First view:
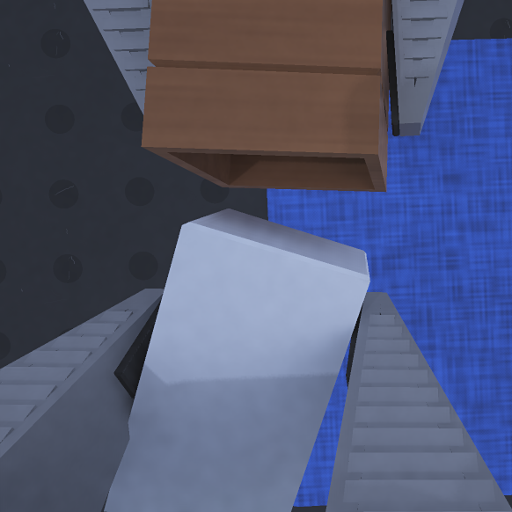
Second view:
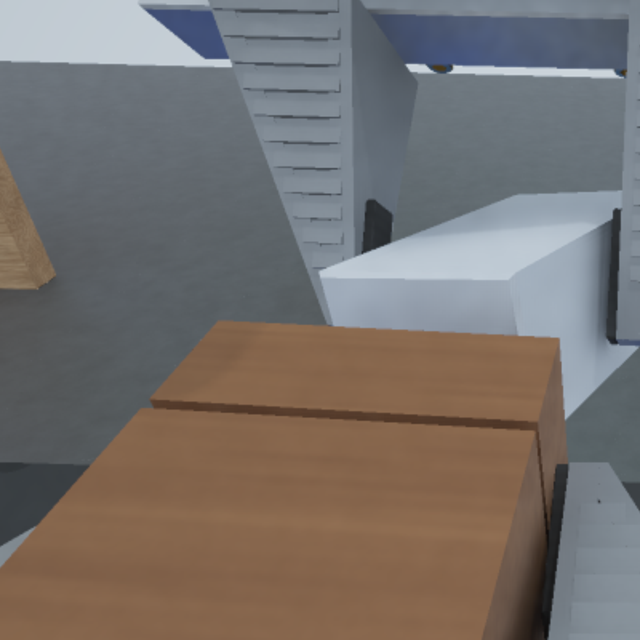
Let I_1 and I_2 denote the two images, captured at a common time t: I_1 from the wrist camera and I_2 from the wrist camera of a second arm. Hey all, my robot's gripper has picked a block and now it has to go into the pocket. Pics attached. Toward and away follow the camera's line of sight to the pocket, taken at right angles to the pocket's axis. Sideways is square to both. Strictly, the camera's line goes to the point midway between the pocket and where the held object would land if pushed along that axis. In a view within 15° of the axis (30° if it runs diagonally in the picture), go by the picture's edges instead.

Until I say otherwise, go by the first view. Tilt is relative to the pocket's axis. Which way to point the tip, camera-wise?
Away from the camera.
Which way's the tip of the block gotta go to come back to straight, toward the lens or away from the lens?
Away
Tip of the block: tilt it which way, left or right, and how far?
14° to the left
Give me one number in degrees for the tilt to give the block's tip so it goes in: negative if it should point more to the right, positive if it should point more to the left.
+14°
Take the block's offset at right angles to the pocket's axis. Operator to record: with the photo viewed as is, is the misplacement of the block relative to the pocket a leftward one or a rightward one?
Rightward
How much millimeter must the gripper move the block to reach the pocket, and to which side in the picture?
1.4 mm to the left
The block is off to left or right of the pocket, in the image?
Right
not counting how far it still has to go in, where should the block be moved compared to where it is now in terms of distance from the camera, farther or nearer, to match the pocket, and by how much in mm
farther, 1.5 mm
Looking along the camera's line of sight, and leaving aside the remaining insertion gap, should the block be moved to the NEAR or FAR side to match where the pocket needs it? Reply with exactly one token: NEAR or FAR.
FAR
